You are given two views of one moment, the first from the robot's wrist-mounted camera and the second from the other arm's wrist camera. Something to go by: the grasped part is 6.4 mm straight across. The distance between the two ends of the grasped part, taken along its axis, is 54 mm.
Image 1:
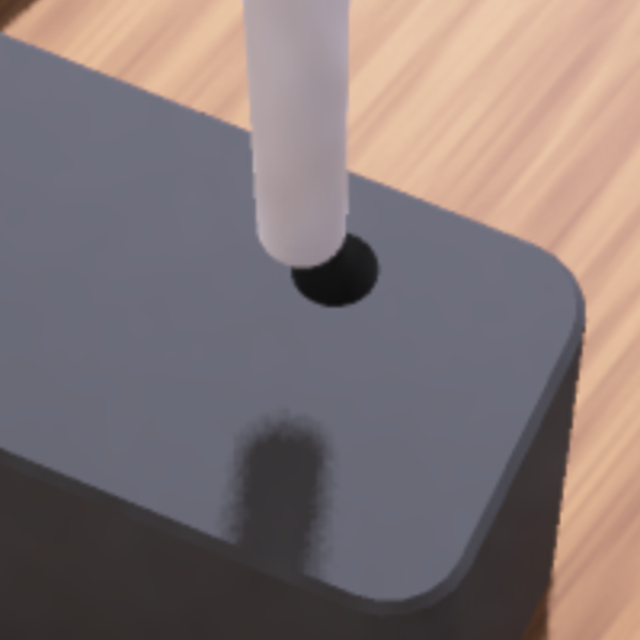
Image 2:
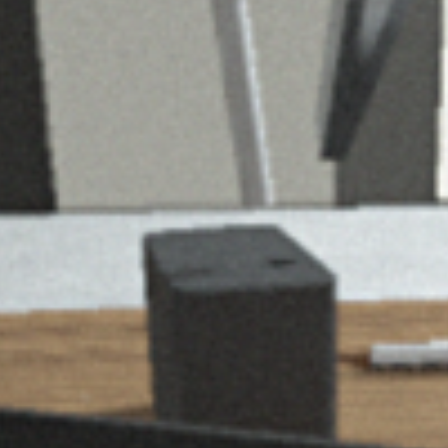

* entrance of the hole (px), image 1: (334, 269)
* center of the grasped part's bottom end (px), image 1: (301, 225)
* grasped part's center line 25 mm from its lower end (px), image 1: (297, 51)
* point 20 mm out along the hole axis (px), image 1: (328, 106)
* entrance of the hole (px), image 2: (280, 262)
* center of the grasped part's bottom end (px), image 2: (257, 205)
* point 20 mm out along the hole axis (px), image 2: (278, 159)
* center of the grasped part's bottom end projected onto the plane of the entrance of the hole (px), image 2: (259, 263)
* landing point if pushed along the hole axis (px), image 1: (306, 313)

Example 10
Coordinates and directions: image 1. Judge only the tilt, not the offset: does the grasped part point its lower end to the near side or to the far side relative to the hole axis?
far side

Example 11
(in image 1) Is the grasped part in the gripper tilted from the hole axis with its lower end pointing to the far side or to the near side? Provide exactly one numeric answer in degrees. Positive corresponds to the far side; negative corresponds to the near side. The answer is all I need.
+9

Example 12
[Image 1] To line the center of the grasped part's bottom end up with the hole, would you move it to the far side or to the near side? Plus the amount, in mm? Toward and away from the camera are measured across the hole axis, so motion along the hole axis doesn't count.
far side, 3.8 mm

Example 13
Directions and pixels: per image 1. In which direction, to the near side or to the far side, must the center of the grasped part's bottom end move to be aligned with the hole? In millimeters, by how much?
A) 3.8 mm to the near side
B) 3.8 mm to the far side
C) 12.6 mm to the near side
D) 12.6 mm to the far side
B

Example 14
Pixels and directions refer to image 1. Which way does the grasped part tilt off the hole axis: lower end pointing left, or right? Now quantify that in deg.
left, 1°

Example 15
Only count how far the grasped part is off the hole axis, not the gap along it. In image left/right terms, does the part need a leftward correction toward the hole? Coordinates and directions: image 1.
No

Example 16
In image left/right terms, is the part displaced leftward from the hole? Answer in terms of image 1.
Yes

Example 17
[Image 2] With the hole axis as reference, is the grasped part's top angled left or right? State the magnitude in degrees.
left, 7°
